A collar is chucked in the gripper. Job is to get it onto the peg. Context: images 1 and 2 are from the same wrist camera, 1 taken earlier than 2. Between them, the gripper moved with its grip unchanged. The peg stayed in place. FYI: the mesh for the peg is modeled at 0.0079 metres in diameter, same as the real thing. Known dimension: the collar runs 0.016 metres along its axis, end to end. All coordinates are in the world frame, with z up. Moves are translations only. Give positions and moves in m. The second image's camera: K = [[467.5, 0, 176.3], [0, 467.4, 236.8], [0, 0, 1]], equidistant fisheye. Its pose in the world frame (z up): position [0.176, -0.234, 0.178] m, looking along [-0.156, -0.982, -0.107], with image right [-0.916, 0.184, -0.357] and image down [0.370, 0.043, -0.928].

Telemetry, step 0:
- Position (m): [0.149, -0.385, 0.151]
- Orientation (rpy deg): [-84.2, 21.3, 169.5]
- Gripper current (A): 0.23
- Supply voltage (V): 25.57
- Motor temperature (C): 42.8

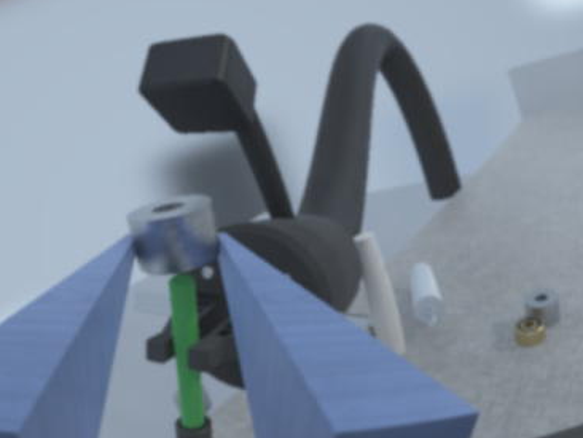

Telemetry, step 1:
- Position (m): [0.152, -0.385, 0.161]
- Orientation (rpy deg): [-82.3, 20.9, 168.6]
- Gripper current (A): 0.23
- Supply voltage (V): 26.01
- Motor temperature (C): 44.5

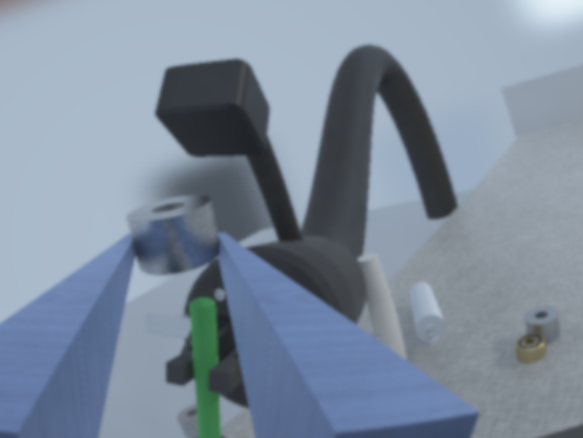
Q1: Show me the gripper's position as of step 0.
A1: [0.149, -0.385, 0.151]
